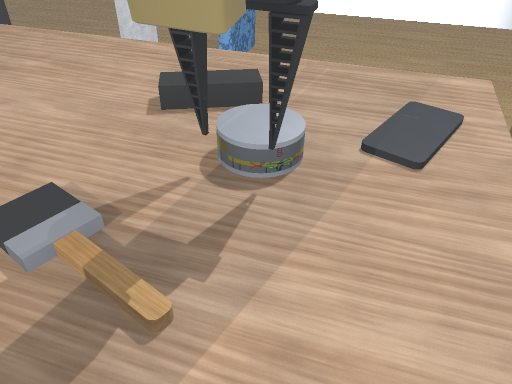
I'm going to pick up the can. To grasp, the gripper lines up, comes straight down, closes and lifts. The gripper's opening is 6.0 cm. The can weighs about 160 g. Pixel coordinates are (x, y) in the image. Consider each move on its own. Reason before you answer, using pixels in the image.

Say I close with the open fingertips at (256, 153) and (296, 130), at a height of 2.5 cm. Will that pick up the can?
Way in: a finger hits the can at (258, 145).
Answer: No.

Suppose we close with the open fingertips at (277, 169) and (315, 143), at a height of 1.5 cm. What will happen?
Way in: clear.
The fingers overlap it by 2.0 cm from their tips.
They meet a corner or a slope.
That's too steep for friction to hold.
Answer: It slips out as the fingers close.
